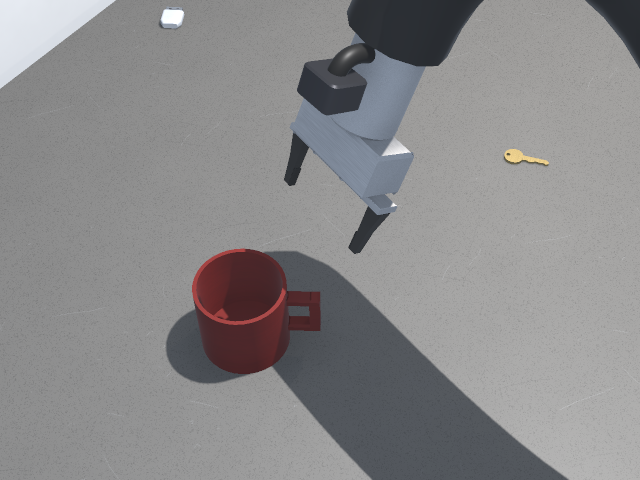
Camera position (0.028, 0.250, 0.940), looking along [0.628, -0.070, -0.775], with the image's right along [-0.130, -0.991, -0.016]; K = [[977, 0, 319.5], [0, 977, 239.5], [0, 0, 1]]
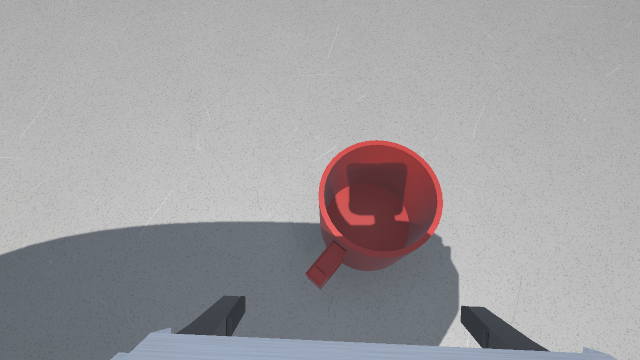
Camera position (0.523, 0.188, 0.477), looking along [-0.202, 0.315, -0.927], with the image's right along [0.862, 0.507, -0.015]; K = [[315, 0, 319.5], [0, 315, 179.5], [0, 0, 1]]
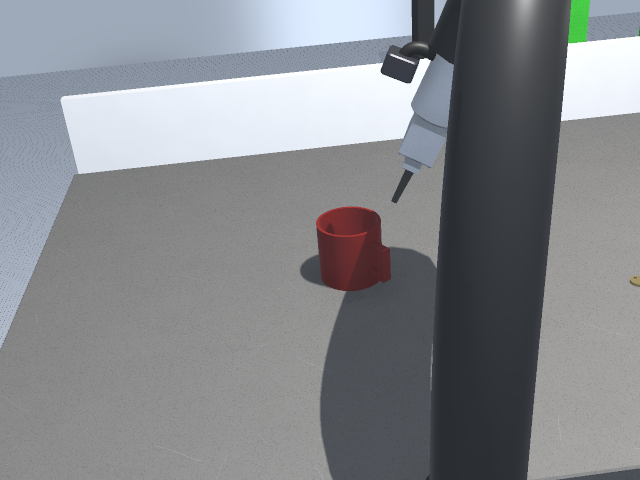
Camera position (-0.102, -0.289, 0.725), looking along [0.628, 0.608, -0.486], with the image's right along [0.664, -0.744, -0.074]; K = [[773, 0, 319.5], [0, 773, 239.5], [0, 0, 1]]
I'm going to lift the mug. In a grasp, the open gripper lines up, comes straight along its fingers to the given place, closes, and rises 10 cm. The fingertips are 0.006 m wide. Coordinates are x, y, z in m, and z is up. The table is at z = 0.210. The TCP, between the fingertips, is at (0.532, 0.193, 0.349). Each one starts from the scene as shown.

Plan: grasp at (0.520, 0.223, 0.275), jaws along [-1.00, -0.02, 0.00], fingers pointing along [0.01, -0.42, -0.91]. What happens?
It slips out as the fingers close.

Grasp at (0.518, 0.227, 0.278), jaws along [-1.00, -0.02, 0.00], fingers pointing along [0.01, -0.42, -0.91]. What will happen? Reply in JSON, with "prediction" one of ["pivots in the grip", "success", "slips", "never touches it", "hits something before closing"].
{"prediction": "slips"}

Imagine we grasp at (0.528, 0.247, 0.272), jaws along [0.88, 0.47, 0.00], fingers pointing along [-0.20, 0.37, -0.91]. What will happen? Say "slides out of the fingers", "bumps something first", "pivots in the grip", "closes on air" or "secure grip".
secure grip

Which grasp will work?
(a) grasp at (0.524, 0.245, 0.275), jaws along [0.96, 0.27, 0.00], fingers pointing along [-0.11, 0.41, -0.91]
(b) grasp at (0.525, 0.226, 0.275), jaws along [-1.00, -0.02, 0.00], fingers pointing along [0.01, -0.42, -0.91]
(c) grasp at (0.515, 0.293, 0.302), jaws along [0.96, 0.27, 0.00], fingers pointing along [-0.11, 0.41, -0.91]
(a)

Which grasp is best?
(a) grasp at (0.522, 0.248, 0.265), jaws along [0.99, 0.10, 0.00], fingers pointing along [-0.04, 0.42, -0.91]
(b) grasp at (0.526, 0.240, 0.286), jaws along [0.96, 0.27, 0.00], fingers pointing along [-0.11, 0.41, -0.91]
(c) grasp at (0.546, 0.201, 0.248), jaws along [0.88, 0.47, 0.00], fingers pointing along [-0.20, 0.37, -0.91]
(a)

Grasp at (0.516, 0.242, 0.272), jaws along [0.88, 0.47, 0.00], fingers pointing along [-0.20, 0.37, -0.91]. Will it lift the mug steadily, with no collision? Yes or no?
No

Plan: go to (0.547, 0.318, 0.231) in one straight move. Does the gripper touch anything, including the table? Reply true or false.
true

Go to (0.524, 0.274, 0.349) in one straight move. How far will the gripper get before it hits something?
All the way
